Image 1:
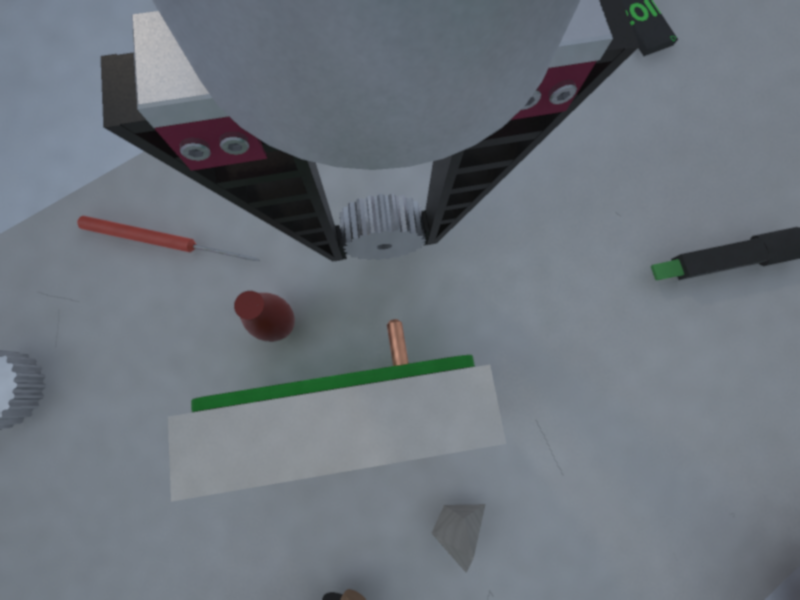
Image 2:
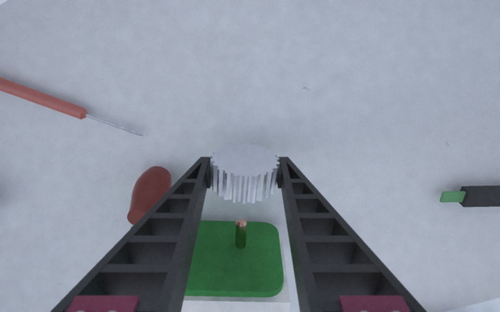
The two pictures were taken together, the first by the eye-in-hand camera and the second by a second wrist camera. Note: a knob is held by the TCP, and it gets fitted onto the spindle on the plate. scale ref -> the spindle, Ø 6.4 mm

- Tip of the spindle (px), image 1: (393, 319)
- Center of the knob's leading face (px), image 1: (384, 246)
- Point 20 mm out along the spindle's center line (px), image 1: (386, 273)
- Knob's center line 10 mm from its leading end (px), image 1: (381, 224)
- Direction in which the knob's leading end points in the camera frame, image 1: [0.12, 0.97, -0.20]
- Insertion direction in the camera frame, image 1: [0.16, 0.96, -0.21]
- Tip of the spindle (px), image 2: (241, 220)
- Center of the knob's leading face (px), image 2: (243, 183)
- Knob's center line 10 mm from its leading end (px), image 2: (244, 166)
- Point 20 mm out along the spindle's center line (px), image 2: (241, 192)
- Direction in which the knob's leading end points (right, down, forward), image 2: [-0.07, 0.87, 0.49]
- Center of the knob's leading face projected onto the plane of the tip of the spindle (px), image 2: (242, 227)
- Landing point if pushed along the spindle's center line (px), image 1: (395, 317)
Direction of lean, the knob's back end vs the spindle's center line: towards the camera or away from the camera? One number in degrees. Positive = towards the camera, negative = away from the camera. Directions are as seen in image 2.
1
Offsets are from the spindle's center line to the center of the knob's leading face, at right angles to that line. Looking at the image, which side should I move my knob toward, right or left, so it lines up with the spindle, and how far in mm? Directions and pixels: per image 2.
Left, 0.6 mm
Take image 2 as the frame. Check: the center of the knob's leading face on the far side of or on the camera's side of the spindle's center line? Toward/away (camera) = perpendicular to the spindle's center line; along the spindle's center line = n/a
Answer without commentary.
Camera's side
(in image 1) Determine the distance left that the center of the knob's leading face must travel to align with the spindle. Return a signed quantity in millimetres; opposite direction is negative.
0.9
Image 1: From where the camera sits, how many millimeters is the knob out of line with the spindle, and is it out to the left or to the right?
0.9 mm, to the right
